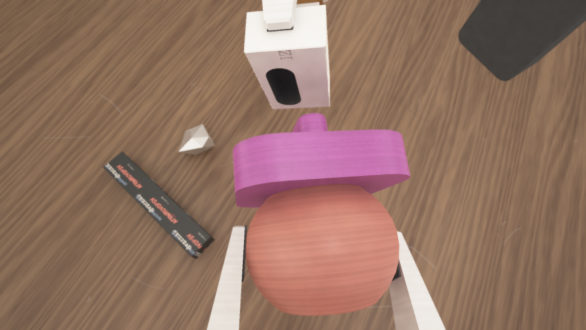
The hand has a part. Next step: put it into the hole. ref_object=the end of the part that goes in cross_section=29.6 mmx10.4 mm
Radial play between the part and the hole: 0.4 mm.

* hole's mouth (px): x=284, y=88
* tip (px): x=305, y=128
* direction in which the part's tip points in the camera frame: [-0.10, -0.96, 0.24]
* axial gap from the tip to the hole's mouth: 17.5 mm
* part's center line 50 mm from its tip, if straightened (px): x=304, y=260
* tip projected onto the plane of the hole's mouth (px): x=306, y=88

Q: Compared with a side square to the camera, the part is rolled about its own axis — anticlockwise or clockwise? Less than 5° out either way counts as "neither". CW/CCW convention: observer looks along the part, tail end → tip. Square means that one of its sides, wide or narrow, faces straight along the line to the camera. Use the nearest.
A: clockwise

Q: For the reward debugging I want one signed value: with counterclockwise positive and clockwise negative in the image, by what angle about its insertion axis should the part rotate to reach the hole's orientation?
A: 18°

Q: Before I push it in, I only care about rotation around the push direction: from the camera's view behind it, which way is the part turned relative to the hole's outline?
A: Clockwise

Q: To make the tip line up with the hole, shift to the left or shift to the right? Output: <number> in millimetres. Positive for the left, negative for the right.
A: 8.9

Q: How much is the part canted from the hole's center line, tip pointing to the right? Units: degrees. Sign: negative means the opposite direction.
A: -7

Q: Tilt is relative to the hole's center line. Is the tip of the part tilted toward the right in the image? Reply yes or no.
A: no
